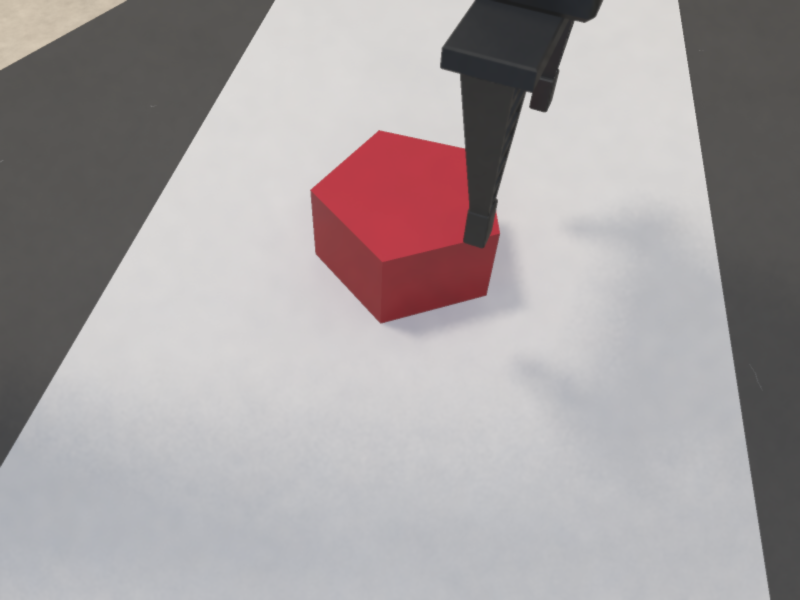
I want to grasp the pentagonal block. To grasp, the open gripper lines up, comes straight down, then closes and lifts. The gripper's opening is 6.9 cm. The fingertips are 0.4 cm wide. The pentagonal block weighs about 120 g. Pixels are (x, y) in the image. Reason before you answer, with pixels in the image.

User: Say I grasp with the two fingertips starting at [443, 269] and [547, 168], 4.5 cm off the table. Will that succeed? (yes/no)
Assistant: Way in: clear.
Between the pads: nothing. They close 0.8 cm short of it.
Answer: no
